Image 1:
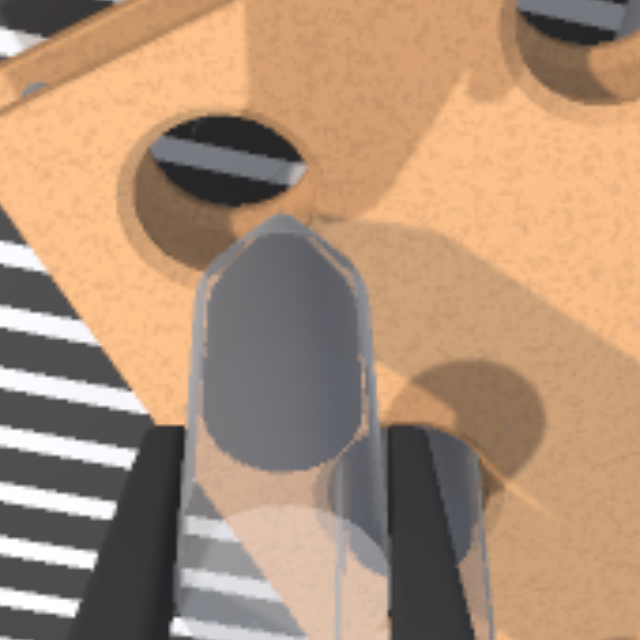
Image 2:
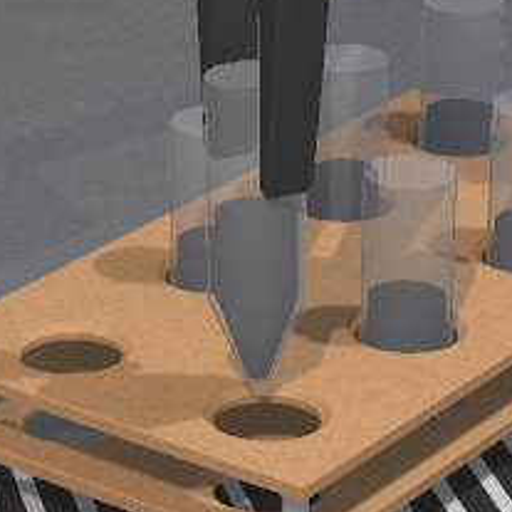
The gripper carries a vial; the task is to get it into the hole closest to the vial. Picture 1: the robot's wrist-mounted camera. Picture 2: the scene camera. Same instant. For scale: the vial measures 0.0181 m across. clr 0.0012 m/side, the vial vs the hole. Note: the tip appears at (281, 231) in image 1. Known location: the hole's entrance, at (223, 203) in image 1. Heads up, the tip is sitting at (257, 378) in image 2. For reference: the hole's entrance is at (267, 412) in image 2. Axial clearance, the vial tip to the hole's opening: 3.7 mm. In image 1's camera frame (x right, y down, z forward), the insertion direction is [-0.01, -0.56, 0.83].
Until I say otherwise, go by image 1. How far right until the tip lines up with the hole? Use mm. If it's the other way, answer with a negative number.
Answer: -6.7
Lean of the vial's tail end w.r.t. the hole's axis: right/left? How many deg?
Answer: Right, 2°
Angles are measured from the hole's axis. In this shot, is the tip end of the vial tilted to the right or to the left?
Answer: It's tilted to the left.
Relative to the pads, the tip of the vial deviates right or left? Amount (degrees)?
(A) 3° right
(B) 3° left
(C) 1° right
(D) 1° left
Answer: B
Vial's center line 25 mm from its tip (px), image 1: (282, 356)
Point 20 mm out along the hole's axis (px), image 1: (211, 297)
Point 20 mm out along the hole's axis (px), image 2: (267, 314)
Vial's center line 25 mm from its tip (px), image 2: (256, 255)
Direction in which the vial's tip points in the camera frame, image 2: [0.05, 0.94, 0.35]
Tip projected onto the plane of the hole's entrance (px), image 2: (257, 396)
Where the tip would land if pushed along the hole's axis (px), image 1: (282, 215)
